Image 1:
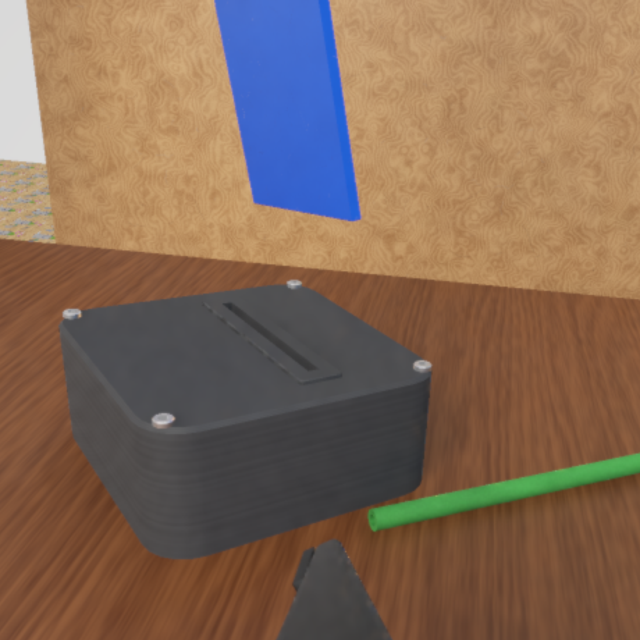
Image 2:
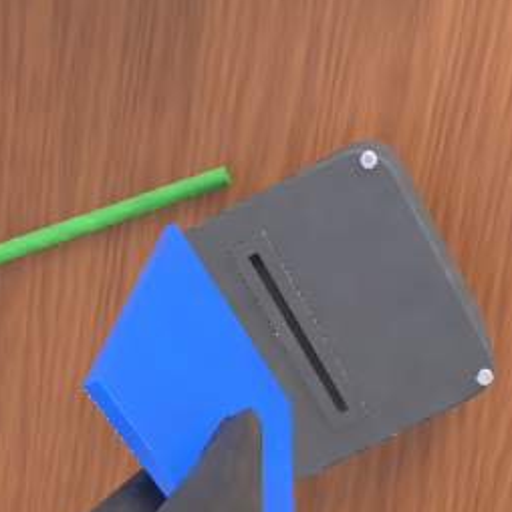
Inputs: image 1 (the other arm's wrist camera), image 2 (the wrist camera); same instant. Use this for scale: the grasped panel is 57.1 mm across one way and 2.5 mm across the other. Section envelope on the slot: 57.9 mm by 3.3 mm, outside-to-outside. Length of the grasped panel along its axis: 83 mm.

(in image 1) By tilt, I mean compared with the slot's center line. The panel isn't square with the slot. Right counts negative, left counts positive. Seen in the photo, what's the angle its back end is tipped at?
11°
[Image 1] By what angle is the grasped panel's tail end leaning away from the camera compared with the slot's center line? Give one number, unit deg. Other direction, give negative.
5
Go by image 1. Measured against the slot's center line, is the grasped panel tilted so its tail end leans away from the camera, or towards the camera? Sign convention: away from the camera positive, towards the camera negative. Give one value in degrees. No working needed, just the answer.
5
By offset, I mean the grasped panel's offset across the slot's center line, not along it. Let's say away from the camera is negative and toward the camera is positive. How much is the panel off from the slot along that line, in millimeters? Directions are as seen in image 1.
+19 mm
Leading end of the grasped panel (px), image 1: (302, 210)
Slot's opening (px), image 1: (266, 333)
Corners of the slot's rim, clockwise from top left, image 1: (221, 303), (231, 302), (319, 369), (308, 371)
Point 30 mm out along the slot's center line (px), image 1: (265, 233)
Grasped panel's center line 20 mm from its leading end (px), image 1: (287, 128)
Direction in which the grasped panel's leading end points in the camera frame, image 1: [0.12, 0.91, 0.40]
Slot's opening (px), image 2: (299, 335)
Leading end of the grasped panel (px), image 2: (231, 319)
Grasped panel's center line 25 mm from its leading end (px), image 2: (224, 362)
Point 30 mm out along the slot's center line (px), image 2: (281, 371)
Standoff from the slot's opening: 41 mm
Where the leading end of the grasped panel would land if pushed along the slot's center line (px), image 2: (265, 277)
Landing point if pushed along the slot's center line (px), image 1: (300, 359)
